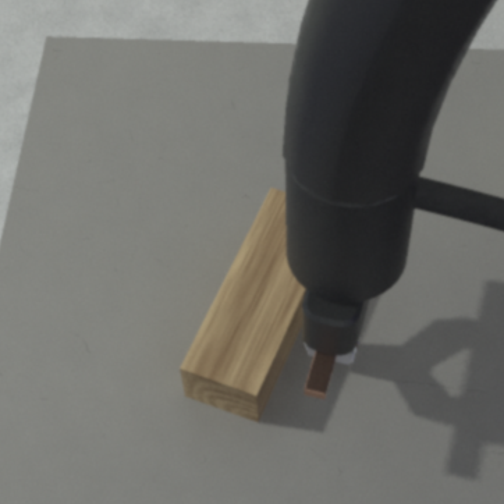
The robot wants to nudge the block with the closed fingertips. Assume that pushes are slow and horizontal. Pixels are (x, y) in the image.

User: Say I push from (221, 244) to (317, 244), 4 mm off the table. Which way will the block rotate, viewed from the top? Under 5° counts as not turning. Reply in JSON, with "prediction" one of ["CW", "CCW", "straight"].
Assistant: {"prediction": "CW"}
